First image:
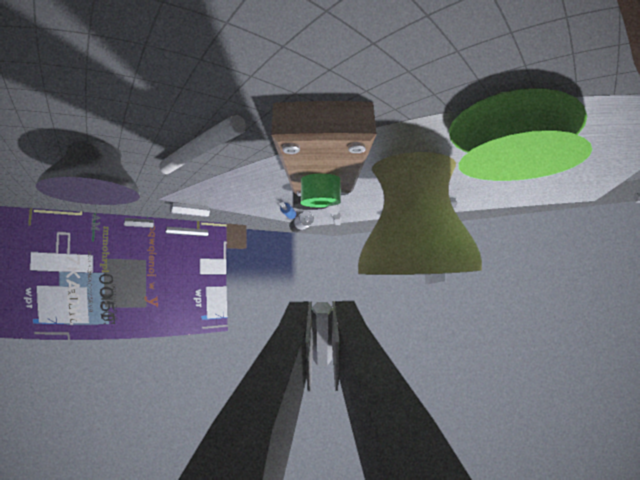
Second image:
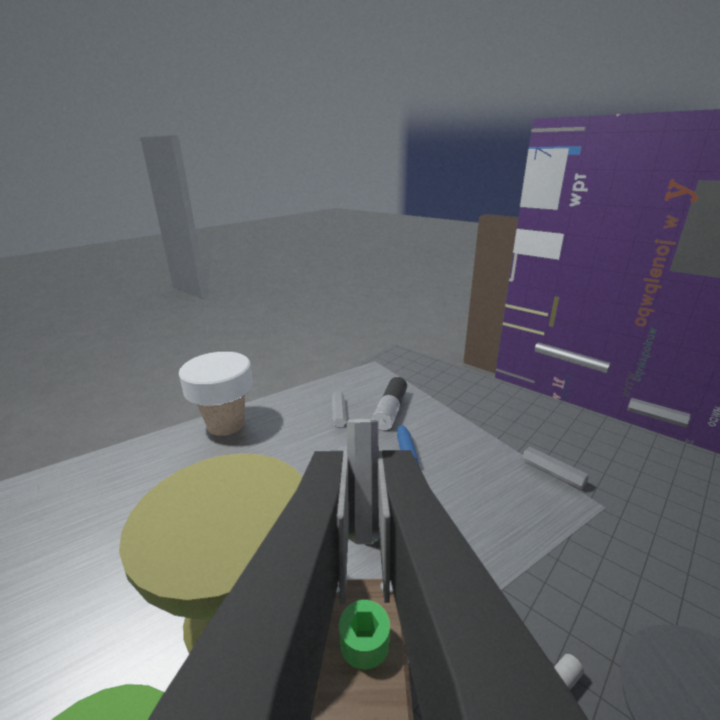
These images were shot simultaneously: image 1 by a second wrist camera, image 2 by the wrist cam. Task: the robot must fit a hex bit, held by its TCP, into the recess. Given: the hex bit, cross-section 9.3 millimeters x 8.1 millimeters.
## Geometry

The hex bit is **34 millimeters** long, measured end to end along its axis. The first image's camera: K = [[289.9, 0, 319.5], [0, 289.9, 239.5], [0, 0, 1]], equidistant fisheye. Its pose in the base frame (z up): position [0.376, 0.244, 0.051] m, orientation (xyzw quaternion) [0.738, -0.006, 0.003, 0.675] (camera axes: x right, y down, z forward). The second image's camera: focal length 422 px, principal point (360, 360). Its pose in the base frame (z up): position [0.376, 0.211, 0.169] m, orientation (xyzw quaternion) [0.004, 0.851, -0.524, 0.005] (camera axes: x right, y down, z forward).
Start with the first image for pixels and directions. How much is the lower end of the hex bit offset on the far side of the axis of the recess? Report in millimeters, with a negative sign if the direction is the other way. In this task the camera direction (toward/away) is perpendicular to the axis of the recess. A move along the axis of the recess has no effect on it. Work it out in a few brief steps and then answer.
The first image: tip at (322, 307), recess at (321, 202)
The second image: tip at (363, 540), recess at (364, 624)
Let g be the gap along the axis, d the offset away from the first image's camera, and s the offset to the right in the first image
s ≈ -0.1 mm
In the first image it looks 42.5 mm out along the axis: 0.98 g + 0.22 d = 42.5
In the second image it looks 20.5 mm out along the axis: 0.52 g + 0.86 d = 20.5
Solving: g = 44.0 mm, d = -2.8 mm
Final answer: -2.8
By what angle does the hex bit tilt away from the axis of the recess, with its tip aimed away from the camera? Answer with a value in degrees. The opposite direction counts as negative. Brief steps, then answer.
If it were straight, the hex bit would be seen about 98° from end-on
It's seen about 130° from end-on
Its back end leans 130 - 98 = 32° farther from the camera, so its tip points closer to the camera
Final answer: -32
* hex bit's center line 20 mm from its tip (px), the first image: (322, 340)
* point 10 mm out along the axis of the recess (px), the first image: (321, 225)
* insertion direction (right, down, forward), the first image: [-0.01, -1.00, 0.09]
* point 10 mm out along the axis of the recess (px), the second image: (364, 605)
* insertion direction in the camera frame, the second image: [0.01, 0.89, 0.45]
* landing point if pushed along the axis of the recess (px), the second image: (364, 632)
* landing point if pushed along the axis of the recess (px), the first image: (320, 201)
